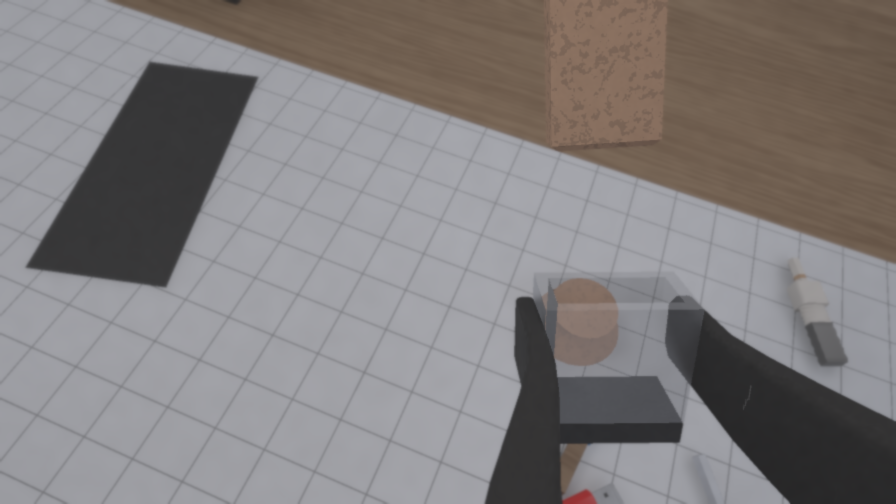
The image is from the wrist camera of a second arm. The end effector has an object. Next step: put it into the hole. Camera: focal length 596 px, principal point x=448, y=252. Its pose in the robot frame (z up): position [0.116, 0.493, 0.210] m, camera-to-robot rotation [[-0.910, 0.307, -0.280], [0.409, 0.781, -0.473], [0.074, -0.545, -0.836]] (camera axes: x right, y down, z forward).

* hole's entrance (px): x=613, y=289
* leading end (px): x=602, y=146
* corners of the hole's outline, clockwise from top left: x=548, y=278, x=665, y=277, x=685, y=302, x=557, y=303
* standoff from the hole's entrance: 23.7 mm
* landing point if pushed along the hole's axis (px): x=589, y=284

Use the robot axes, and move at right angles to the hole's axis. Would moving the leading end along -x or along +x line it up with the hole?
-x

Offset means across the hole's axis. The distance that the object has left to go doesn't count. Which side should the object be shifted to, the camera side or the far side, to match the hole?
The camera side, 1.1 mm.

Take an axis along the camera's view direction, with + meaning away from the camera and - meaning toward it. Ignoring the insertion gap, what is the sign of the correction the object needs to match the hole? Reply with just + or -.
-

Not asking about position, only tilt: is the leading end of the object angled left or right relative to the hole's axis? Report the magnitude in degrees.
right, 5°

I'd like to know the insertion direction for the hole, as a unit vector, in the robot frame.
[0.16, 0.53, -0.83]

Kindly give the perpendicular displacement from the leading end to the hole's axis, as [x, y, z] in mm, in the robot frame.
[-2.6, 3.1, 1.5]

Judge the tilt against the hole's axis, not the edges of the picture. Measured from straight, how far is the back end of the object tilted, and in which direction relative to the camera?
5°, away from the camera

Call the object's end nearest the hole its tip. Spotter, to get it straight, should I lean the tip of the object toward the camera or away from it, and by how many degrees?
Away from the camera, 5°

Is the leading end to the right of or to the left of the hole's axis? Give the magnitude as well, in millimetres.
left, 4.1 mm

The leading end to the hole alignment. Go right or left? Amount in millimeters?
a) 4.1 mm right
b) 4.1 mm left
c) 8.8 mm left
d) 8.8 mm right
a
